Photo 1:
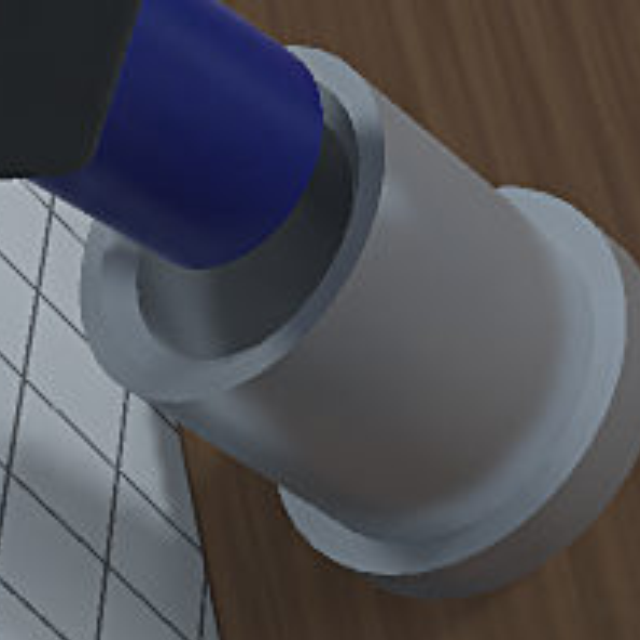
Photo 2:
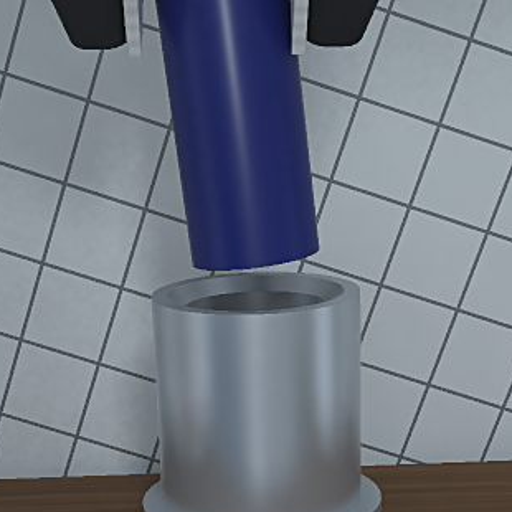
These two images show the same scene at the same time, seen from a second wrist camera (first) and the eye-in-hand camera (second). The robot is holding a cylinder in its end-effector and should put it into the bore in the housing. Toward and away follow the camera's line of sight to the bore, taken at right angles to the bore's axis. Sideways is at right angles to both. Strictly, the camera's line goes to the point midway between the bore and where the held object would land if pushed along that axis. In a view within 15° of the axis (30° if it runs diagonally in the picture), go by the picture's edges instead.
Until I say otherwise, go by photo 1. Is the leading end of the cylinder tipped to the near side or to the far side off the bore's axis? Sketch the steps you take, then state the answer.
If it were straight, the cylinder would be seen about 49° from end-on
It's seen about 44° from end-on
Its rear end leans 49 - 44 = 5° to the near side, so its leading end points to the far side
So: far side
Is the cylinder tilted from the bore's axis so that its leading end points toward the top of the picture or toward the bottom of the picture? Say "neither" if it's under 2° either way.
up
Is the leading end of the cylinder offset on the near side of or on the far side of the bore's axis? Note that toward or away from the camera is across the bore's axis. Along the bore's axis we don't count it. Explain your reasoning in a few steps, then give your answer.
Photo 1: leading end at [225, 156], bore at [224, 223]
Photo 2: leading end at [255, 256], bore at [255, 291]
Let g be the gap along the axis, d the offset away from photo 1's camera, and s the offset downward in photo 1
s ≈ -2.7 mm
In photo 1 it looks 1.9 mm out along the axis: 0.74 g + 0.67 d + 0.01 s = 1.9
In photo 2 it looks 0.1 mm across the axis (right is positive): 0.86 d - 0.51 s = 0.1
Solving: g = 3.9 mm, d = -1.5 mm
So: near side
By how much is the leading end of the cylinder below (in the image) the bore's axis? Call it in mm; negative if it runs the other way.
-2.7
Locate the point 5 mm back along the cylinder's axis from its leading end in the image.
[167, 119]
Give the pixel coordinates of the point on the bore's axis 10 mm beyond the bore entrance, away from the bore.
[107, 138]
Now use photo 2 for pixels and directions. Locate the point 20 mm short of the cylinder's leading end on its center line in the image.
[228, 35]
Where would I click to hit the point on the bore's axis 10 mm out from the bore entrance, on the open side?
[252, 187]
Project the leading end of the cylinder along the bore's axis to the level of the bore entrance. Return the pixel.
[257, 298]
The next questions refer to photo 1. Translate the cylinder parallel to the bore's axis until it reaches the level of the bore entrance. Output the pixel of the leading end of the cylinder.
[270, 190]
